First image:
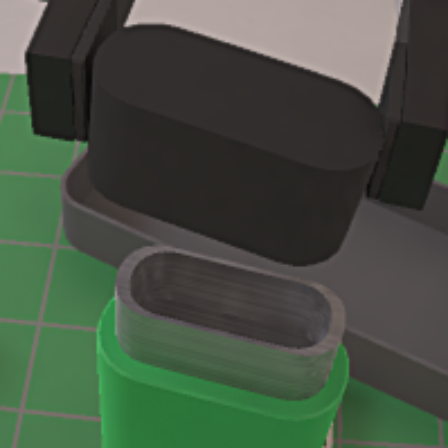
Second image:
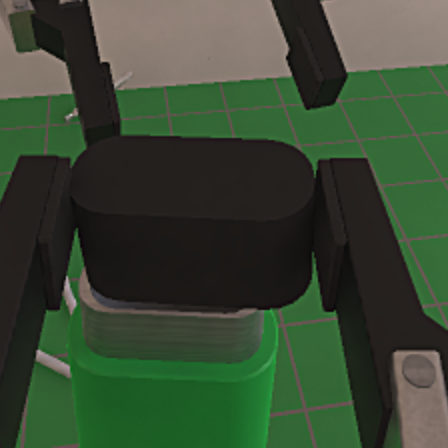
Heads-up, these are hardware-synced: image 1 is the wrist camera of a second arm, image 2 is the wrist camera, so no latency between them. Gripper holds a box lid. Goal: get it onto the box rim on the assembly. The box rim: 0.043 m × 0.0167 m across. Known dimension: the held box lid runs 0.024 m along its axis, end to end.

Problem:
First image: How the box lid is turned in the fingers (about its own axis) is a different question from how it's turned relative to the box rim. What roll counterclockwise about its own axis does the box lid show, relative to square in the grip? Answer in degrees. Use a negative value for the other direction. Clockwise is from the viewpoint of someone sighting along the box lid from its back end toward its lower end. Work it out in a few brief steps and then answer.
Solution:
Across its lower end, its midline runs from [93, 149] to [344, 237]
Square in the fingers, that would run from [88, 160] to [347, 225]
So it's rolled about 7° clockwise
So: -7
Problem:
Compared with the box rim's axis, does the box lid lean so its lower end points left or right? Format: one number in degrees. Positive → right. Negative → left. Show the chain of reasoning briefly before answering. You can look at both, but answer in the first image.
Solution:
Lower end at [217, 192]
20 mm back along its center line: [235, 111]
If it were straight, that would be at [225, 108]
The difference has a component of 9.9 px right
At about 6.32 px/mm, that's 9.9 / 6.32 = 1.6 mm
Its back end leans asin(1.6 / 20) = 5° that way, so its lower end points left
So: -5
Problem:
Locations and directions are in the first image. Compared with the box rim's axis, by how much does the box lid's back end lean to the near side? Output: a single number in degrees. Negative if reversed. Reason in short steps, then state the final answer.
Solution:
If it were straight, the box lid would be seen about 42° from end-on
It's seen about 41° from end-on
Its back end leans 42 - 41 = 1° to the near side, so its lower end points to the far side
So: 1
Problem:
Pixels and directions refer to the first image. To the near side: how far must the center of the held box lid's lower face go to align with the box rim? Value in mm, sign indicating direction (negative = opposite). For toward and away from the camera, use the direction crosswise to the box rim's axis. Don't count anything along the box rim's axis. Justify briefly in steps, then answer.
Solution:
The first image: lower end at [217, 192], box rim at [230, 298]
The second image: lower end at [198, 261], box rim at [173, 282]
Let g be the gap along the axis, d the offset away from the first image's camera, and s the offset to the right in the first image
s ≈ -4.7 mm
In the first image it looks 18.0 mm out along the axis: 0.58 g + 0.81 d + 0.02 s = 18.0
In the second image it looks 3.7 mm out along the axis: 0.6 g - 0.8 d - 0.05 s = 3.7
Solving: g = 18.2 mm, d = 9.3 mm
So: 9.3
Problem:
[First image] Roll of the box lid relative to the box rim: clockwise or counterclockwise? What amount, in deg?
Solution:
Clockwise, 4 degrees
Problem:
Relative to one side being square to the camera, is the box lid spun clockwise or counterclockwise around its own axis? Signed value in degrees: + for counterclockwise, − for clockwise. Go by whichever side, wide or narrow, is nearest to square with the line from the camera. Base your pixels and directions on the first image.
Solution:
-9
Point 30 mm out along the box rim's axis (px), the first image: [246, 189]
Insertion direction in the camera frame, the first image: [0.01, 0.62, 0.78]
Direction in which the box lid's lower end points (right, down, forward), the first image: [-0.07, 0.60, 0.80]
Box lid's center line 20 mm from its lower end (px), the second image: [191, 191]
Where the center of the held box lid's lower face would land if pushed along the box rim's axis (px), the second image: [197, 317]
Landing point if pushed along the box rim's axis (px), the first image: [210, 255]
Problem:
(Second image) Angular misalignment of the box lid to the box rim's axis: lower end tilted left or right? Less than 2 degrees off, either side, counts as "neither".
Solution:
Right
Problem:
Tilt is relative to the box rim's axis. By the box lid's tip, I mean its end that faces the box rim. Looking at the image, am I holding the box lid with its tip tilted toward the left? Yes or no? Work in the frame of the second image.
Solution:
No
